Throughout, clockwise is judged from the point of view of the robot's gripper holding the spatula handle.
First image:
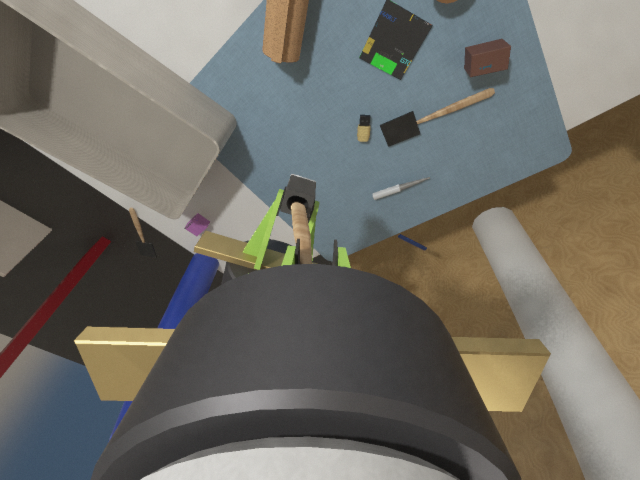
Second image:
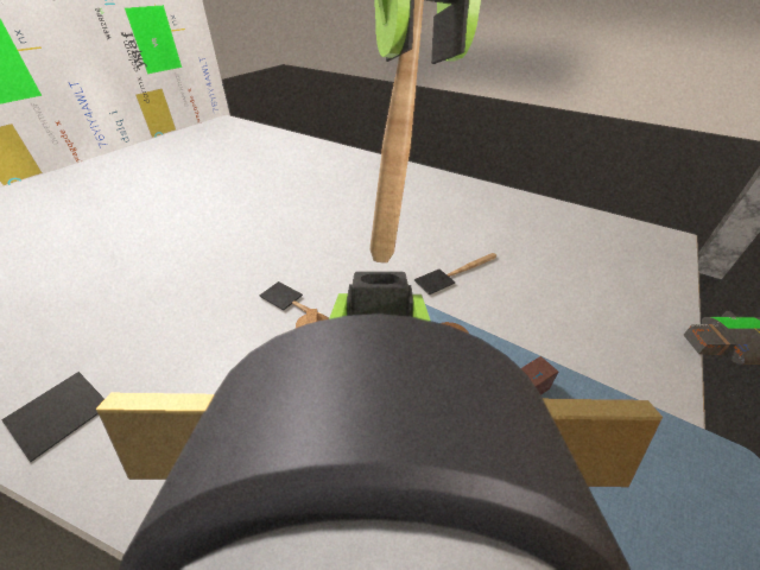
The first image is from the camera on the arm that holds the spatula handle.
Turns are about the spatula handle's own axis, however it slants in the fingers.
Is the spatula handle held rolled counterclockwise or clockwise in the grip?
clockwise

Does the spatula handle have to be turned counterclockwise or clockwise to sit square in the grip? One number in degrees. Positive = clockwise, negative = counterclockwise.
-19.3
